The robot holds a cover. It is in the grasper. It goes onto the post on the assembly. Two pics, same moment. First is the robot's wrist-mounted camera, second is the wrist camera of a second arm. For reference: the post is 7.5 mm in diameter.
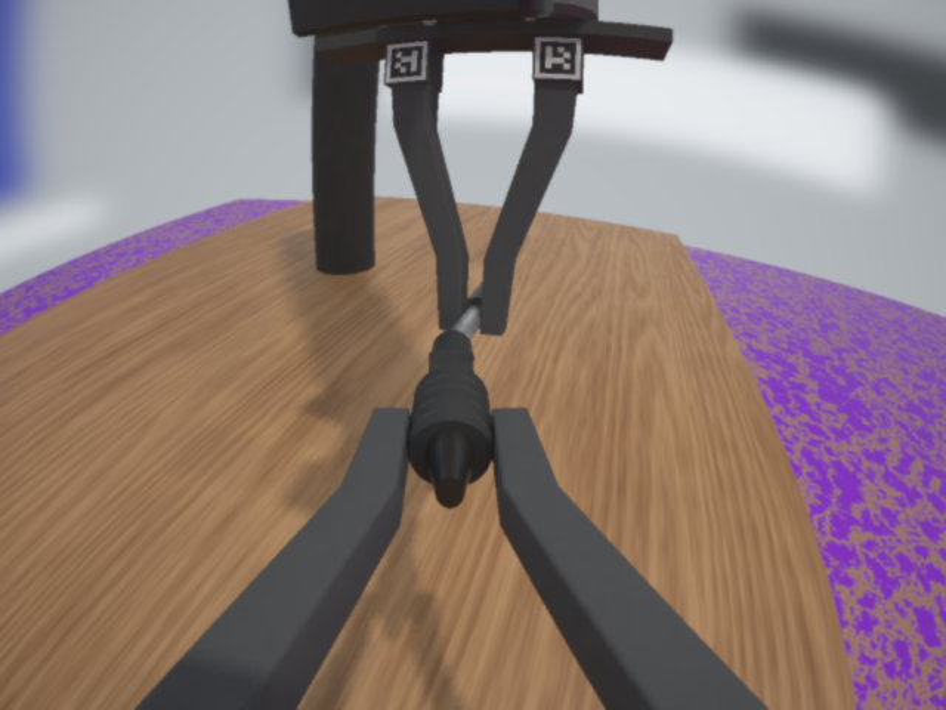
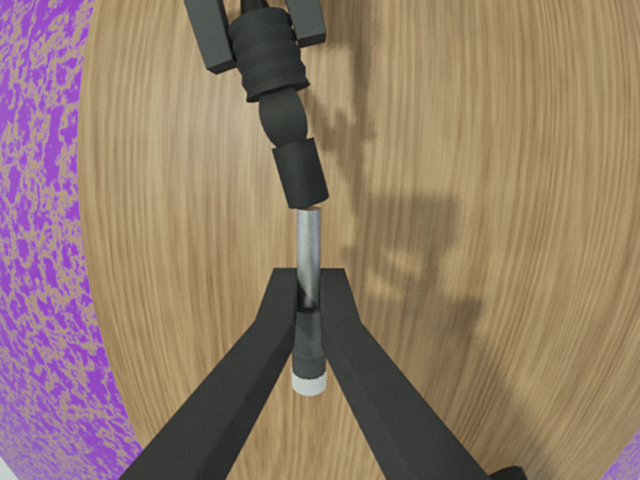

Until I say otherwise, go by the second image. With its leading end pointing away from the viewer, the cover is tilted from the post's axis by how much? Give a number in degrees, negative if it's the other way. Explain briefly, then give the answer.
If it were straight, the cover would be seen about 79° from end-on
It's seen about 79° from end-on
Its tail end leans 79 - 79 = 0°
So: 0
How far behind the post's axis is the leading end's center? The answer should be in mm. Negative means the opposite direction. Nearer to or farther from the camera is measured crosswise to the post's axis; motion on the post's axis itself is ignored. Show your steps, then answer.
The second image: leading end at [309, 202], post at [309, 208]
The first image: leading end at [452, 348], post at [453, 345]
Let g be the gap along the axis, d the offset away from the second image's camera, and s the offset to the right in the second image
s ≈ 0.0 mm
In the second image it looks 1.8 mm out along the axis: 0.98 g + 0.21 d = 1.8
In the first image it looks 1.0 mm out along the axis: 0.47 g + 0.74 d + 0.48 s = 1.0
Solving: g = 1.8 mm, d = 0.2 mm
So: 0.2
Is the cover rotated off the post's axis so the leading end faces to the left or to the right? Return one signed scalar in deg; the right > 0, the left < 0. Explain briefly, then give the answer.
Leading end at [309, 202]
50 mm back along its center line: [263, 41]
If it were straight, that would be at [311, 35]
The difference has a component of 47.1 px to the left
At about 3.48 px/mm, that's 47.1 / 3.48 = 13.5 mm
Its tail end leans asin(13.5 / 50) = 16° that way, so its leading end points to the right
So: 16
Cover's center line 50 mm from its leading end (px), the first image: [450, 437]
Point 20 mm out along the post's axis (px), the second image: [309, 140]
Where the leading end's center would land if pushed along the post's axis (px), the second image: [309, 208]
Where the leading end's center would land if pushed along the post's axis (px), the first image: [453, 346]
